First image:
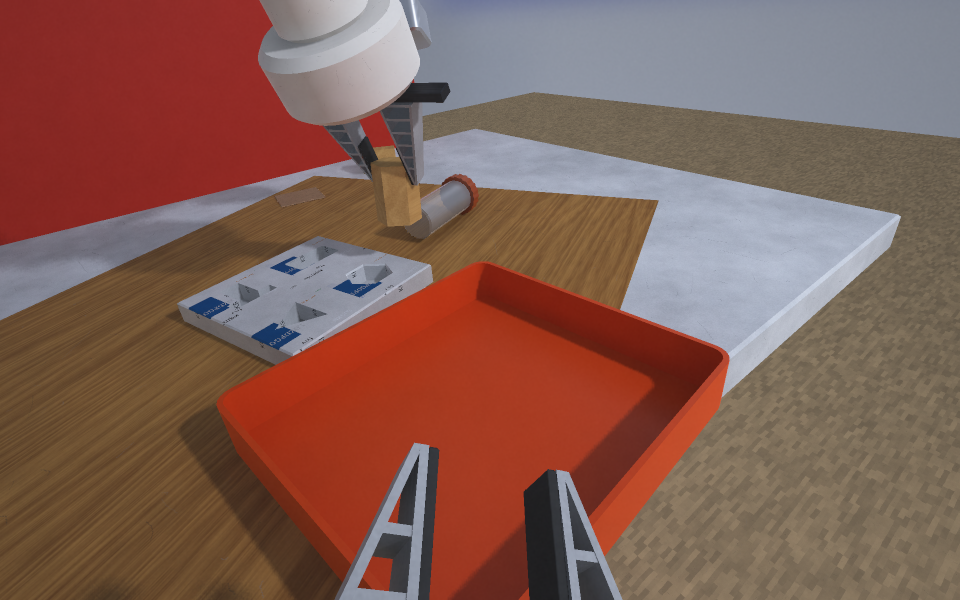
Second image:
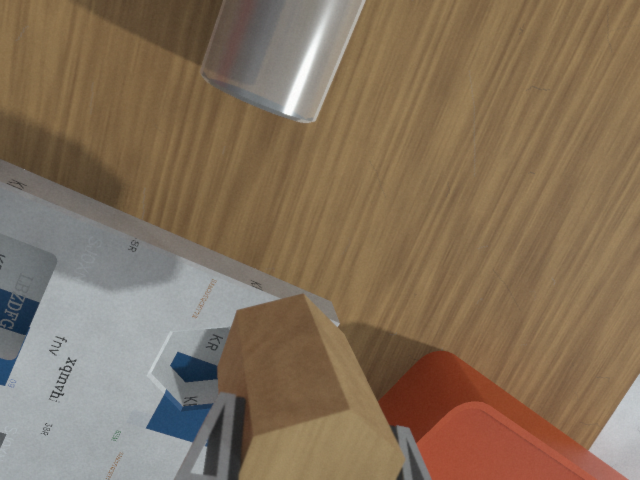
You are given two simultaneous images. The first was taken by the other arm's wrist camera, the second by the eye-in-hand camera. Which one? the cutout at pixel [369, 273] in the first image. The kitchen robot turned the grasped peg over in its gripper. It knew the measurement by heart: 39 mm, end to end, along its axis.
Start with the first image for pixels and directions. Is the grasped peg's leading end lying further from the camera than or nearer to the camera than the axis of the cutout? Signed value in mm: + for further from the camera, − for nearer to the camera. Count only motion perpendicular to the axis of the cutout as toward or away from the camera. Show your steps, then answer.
The first image: leading end at [399, 219], cutout at [369, 273]
The second image: leading end at [281, 350], cutout at [204, 370]
Let g be the gap along the axis, d the offset away from the first image's camera, and s the offset to the right in the first image
s ≈ 26.3 mm
In the first image it looks 31.8 mm out along the axis: 0.9 g + 0.44 d - 0.02 s = 31.8
In the second image it looks -4.5 mm out along the axis: 0.6 g - 0.73 d - 0.34 s = -4.5
Solving: g = 27.7 mm, d = 16.7 mm
=> 16.7
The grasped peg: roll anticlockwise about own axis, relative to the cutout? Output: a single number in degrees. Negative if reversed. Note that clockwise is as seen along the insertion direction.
9
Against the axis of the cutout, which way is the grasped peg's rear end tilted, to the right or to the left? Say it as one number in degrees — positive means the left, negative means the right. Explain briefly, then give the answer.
Leading end at [399, 219]
30 mm back along its center line: [395, 174]
If it were straight, that would be at [392, 175]
The difference has a component of 2.4 px to the right
At about 1.57 px/mm, that's 2.4 / 1.57 = 1.5 mm
Its rear end leans asin(1.5 / 30) = 3° that way, so its leading end points to the left
=> -3
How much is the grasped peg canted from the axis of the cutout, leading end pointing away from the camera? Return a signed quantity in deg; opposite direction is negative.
-1
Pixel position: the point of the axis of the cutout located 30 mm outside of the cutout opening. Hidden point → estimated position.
[360, 231]
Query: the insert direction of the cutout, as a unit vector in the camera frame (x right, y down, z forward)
[0.07, 0.87, 0.50]
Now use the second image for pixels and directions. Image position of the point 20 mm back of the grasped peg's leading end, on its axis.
[296, 408]
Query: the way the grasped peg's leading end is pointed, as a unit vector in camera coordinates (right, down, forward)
[-0.19, -0.35, 0.92]
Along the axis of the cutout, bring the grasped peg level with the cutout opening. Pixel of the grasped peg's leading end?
[271, 291]
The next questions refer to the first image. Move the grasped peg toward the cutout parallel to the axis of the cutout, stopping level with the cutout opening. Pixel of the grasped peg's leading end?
[405, 256]
